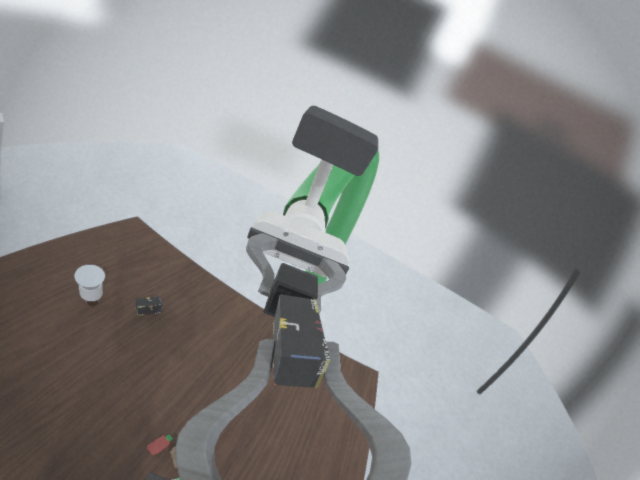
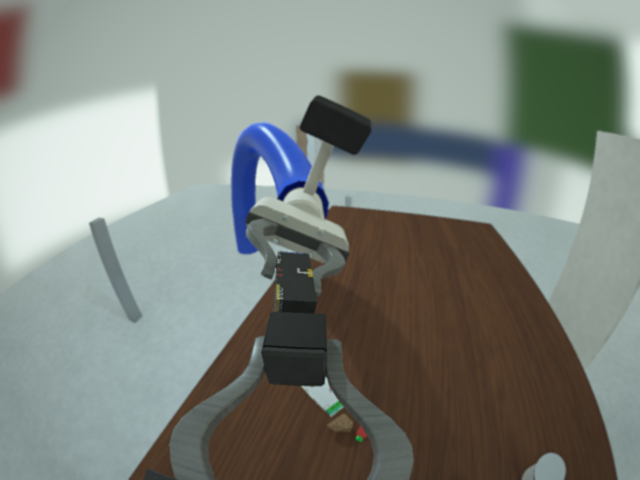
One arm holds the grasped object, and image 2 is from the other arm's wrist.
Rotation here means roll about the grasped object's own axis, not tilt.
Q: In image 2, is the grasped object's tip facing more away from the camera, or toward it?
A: Toward

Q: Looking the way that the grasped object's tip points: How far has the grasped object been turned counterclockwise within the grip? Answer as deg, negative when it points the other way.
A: -14.4

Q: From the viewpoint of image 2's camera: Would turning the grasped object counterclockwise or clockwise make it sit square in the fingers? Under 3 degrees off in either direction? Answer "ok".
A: Clockwise
